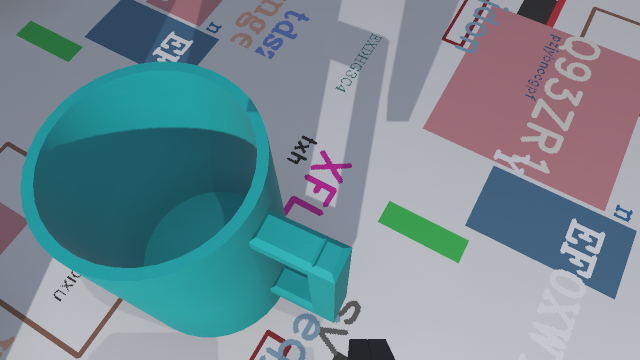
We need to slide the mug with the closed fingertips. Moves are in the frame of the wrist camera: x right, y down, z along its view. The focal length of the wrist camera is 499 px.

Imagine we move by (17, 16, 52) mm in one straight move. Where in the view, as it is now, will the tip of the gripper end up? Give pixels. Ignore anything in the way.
(399, 347)

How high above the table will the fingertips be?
22 mm

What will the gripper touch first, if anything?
Nothing
